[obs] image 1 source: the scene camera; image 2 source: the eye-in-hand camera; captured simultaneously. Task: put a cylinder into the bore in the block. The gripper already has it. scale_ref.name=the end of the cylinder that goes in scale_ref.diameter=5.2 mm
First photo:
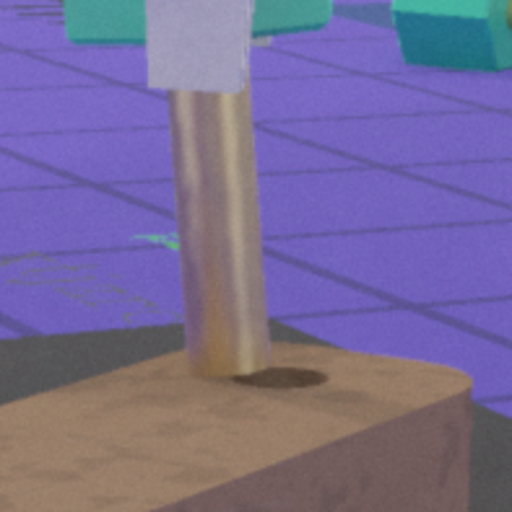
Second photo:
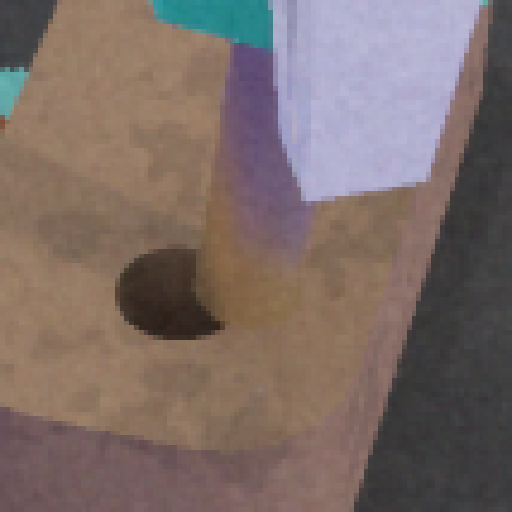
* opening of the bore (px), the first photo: x=279, y=377
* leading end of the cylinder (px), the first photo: x=229, y=367
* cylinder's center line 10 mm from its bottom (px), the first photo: x=217, y=212
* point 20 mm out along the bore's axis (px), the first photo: x=287, y=64
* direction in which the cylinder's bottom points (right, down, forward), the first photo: [0.05, 0.99, 0.14]
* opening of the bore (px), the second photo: x=178, y=293
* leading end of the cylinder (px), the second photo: x=247, y=290
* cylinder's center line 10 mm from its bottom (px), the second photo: x=273, y=138
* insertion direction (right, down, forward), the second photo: [-0.02, 0.62, 0.79]
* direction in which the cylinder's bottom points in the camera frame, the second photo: [-0.12, 0.63, 0.77]
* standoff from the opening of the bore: 0 mm
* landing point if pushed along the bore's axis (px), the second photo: x=247, y=295
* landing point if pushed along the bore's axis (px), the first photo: x=229, y=373
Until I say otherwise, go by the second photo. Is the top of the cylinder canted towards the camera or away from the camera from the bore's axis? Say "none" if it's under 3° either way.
none
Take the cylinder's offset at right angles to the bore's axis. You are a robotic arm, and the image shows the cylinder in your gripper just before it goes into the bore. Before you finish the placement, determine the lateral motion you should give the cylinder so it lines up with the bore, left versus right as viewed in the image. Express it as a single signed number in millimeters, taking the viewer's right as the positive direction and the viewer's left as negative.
-3 mm
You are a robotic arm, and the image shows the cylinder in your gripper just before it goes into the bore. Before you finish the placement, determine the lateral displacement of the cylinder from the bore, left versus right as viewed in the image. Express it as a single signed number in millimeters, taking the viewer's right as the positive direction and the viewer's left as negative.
+3 mm
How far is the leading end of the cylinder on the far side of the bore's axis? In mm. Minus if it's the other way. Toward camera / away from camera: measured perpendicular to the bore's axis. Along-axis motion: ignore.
0
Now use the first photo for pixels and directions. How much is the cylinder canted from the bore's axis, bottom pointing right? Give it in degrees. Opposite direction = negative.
+5
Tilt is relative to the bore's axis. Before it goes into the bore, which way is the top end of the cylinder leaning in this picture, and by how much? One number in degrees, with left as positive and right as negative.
5°
